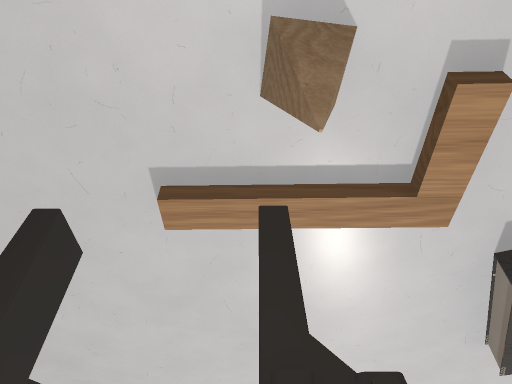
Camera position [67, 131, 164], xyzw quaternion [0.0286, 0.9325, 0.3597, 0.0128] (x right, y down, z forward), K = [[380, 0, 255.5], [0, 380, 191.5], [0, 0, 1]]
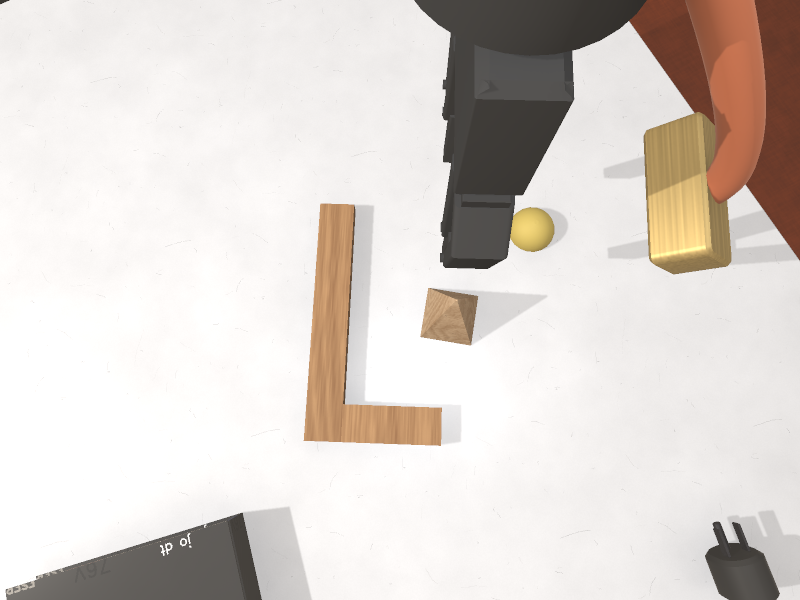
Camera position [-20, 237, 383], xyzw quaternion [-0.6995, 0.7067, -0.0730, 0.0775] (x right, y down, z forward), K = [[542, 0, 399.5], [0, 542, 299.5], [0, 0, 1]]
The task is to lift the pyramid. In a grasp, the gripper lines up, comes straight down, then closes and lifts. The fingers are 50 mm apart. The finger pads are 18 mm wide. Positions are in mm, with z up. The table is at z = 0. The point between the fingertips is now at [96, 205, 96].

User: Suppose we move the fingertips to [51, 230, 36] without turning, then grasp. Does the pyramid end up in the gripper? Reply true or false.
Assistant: false

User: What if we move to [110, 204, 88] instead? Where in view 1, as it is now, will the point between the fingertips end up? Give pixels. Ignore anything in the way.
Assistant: [119, 208]

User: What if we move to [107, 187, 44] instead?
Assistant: [151, 80]

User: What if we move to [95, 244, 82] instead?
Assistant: [198, 270]

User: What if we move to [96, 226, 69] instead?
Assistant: [192, 211]

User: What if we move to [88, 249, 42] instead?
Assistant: [227, 204]

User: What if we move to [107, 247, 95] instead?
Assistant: [163, 310]

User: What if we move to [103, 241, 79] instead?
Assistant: [178, 262]
